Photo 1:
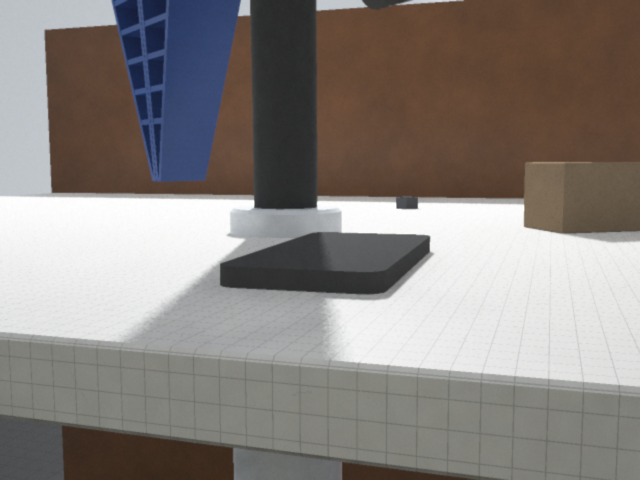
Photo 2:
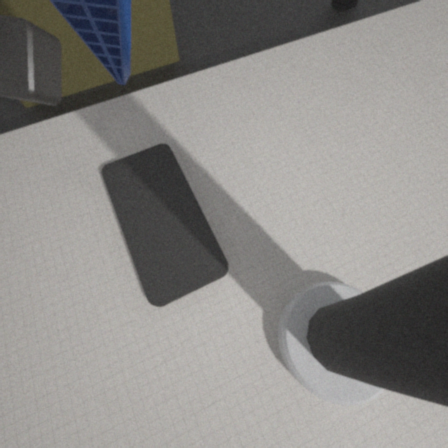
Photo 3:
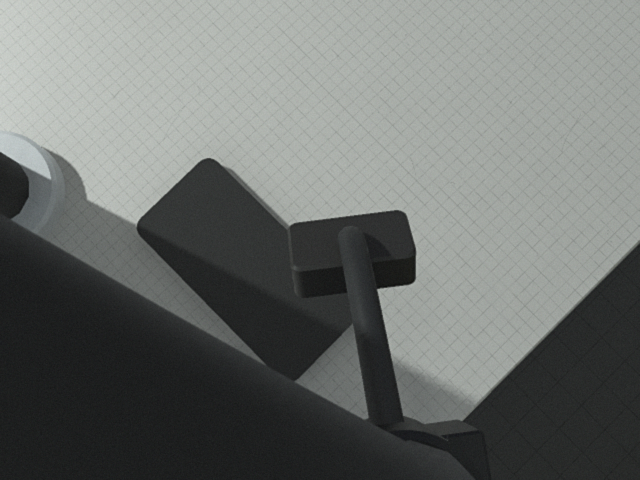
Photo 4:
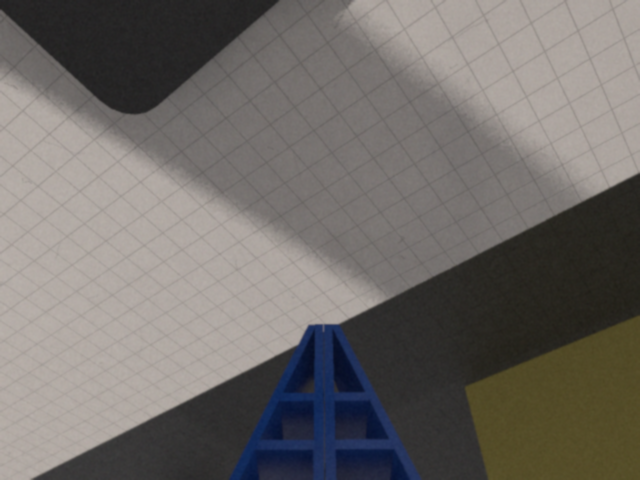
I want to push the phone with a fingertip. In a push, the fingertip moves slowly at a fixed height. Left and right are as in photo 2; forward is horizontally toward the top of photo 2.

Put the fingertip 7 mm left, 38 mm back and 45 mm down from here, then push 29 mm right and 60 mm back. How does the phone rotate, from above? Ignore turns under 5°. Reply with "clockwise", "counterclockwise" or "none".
none
